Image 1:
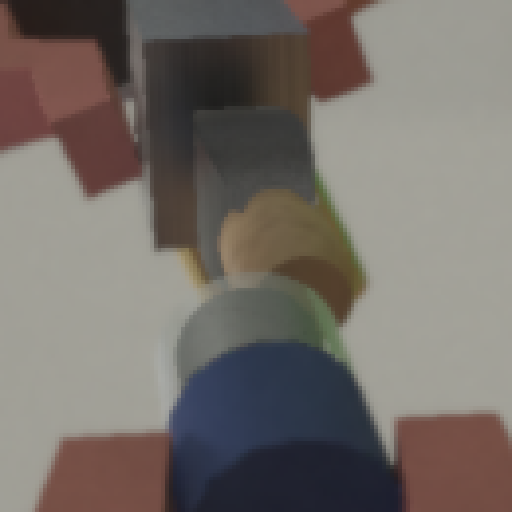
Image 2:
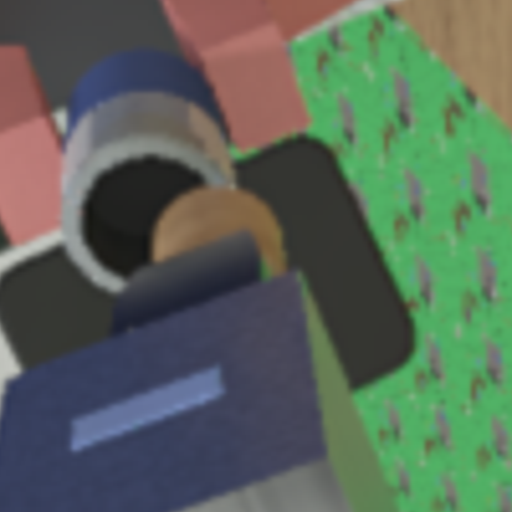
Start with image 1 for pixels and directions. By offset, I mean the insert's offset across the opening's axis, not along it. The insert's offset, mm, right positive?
5.2 mm

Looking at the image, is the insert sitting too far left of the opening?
No

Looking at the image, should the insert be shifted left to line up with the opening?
Yes

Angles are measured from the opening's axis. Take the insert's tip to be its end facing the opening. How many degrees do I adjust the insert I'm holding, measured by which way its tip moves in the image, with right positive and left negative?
-2°

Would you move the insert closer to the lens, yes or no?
No

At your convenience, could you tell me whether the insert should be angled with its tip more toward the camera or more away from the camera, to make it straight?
Away

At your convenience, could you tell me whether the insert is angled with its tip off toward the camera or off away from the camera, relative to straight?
Toward
